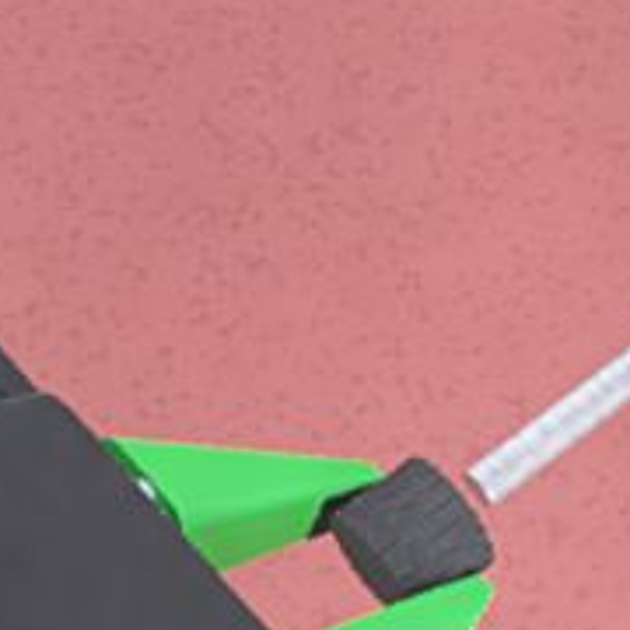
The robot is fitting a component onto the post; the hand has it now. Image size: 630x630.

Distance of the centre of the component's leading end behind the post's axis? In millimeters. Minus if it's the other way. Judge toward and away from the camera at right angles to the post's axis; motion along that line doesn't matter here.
0
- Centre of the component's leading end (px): [451, 510]
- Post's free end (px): [477, 490]
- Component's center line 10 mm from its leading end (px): [404, 546]
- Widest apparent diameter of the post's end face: 44 px
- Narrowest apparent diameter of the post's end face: 13 px
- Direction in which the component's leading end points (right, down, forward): [0.75, -0.60, 0.29]
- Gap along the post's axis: 6 mm
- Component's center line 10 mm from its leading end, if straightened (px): [404, 546]
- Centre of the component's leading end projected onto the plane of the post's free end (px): [477, 490]
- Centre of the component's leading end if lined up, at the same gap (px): [451, 510]
